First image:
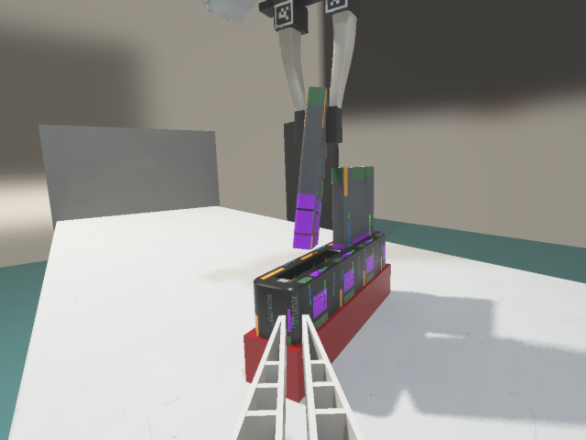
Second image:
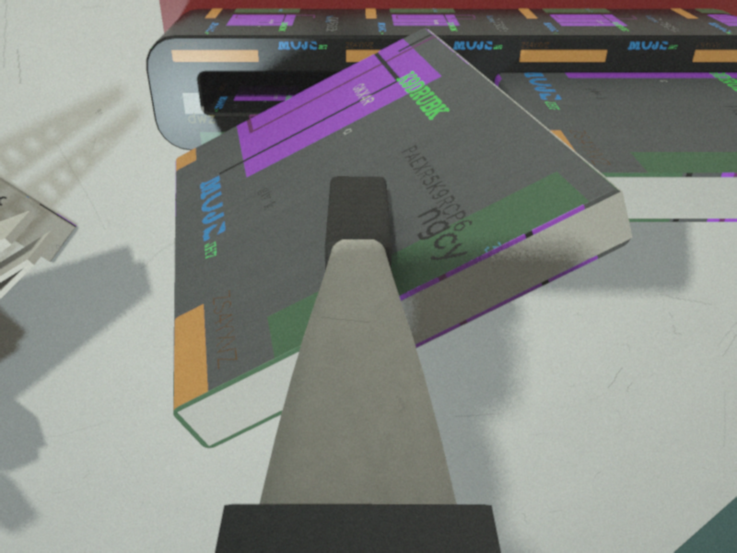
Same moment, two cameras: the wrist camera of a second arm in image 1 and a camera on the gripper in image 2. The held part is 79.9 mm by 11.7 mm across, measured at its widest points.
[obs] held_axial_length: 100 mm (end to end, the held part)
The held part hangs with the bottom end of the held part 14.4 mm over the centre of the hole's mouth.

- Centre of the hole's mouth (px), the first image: (311, 262)
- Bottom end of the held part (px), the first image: (307, 245)
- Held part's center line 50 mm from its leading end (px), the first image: (313, 177)
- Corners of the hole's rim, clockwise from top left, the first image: (274, 276), (327, 249), (341, 250), (290, 279)
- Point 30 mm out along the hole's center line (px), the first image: (310, 223)
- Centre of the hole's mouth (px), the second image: (334, 93)
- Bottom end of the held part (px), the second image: (307, 111)
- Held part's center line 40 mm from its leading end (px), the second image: (334, 170)
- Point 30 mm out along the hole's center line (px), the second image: (331, 130)
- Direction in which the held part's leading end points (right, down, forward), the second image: [-0.22, -0.55, 0.81]
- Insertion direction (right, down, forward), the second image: [0.00, -0.55, 0.84]
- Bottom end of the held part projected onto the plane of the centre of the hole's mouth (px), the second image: (310, 95)
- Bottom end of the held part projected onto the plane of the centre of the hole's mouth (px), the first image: (307, 264)
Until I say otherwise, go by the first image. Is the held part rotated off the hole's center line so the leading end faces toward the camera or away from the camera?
Toward
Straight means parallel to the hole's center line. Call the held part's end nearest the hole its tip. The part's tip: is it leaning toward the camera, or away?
toward
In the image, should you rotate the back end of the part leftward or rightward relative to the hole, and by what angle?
Leftward, 7°
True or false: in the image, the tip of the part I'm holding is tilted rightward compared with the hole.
False
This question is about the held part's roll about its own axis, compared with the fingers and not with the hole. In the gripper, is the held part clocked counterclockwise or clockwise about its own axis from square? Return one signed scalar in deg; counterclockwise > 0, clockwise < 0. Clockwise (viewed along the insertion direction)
24
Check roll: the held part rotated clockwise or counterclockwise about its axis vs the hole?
Counterclockwise
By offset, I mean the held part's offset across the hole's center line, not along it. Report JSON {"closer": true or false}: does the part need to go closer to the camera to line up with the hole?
{"closer": false}
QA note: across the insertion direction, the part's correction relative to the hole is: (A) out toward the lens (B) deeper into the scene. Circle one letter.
B
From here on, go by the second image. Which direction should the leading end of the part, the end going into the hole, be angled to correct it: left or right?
right
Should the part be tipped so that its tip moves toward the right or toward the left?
Its tip should move toward the right.
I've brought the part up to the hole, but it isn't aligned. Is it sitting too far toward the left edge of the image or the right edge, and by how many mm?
The left edge, 7.1 mm
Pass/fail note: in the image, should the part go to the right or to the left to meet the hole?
To the right
